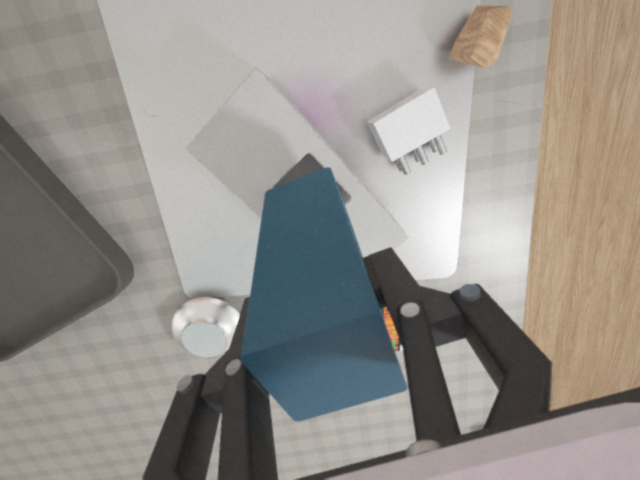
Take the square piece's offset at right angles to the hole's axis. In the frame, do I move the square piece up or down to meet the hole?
up
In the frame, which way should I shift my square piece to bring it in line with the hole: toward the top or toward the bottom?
top
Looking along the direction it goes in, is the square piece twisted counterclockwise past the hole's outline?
No.
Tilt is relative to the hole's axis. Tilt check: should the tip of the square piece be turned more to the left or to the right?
right
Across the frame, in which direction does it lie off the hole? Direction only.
right
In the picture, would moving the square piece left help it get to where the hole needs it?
Yes
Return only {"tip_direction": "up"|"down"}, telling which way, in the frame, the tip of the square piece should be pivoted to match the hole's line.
{"tip_direction": "down"}
